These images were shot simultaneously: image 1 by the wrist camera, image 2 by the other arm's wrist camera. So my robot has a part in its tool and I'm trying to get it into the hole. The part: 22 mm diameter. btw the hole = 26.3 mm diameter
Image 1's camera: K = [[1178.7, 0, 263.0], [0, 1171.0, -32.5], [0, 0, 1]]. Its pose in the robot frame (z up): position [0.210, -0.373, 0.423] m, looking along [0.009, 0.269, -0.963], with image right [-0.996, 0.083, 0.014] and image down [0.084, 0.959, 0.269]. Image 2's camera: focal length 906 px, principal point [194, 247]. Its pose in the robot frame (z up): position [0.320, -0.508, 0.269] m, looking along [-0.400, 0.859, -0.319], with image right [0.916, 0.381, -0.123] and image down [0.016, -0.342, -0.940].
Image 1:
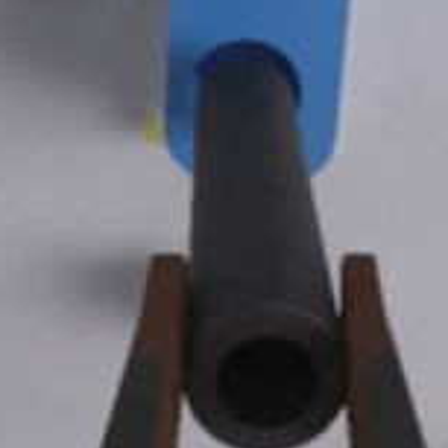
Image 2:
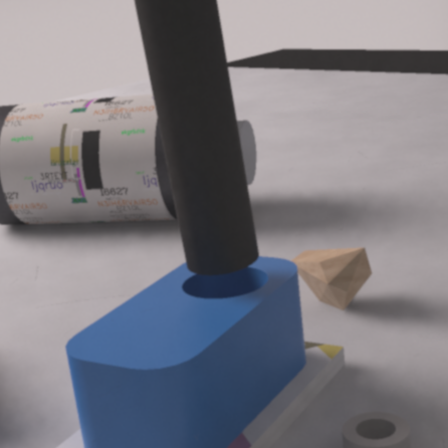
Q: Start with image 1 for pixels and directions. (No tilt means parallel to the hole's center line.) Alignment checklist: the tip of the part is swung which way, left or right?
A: left
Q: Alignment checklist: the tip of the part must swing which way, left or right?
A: right
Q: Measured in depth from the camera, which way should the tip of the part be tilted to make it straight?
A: Toward the camera
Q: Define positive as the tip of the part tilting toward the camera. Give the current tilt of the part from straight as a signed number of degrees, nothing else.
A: -4
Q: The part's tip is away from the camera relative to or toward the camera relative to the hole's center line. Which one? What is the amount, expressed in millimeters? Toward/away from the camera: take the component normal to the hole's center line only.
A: Away, 0.4 mm
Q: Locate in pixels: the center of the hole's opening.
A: [244, 93]
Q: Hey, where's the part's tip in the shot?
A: [244, 106]
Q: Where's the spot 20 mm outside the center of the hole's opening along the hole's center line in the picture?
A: [244, 127]
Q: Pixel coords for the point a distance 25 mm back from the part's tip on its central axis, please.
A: [248, 145]
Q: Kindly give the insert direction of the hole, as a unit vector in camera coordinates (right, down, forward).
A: [-0.01, -0.27, 0.96]
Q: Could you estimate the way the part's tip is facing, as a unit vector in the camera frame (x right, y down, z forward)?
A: [-0.04, -0.21, 0.98]
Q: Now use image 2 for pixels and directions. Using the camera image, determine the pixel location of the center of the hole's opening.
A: [224, 281]
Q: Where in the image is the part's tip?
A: [222, 259]
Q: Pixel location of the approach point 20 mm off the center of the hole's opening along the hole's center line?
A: [217, 219]
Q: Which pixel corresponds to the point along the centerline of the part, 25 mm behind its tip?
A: [208, 181]
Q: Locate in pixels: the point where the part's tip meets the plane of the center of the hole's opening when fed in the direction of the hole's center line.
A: [225, 281]
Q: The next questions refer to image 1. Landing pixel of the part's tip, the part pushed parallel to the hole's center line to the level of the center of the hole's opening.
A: [245, 94]
